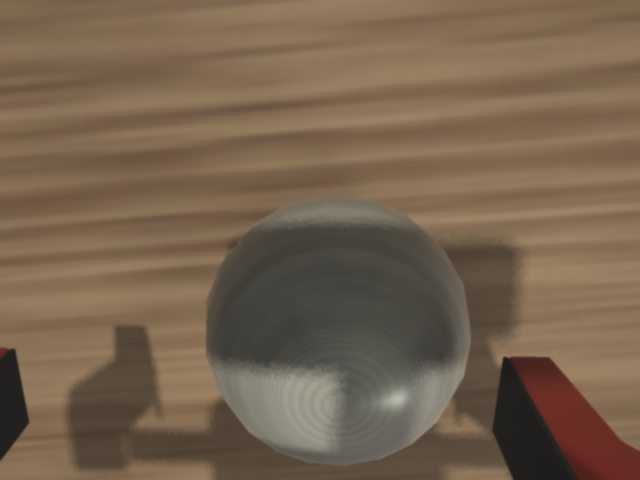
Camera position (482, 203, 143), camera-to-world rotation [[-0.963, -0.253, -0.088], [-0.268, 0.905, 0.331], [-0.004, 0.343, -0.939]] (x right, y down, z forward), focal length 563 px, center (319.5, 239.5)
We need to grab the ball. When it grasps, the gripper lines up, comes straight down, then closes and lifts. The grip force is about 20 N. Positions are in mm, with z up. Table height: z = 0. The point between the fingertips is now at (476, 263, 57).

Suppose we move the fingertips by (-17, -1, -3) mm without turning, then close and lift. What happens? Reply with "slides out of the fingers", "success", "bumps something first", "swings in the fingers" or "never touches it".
slides out of the fingers
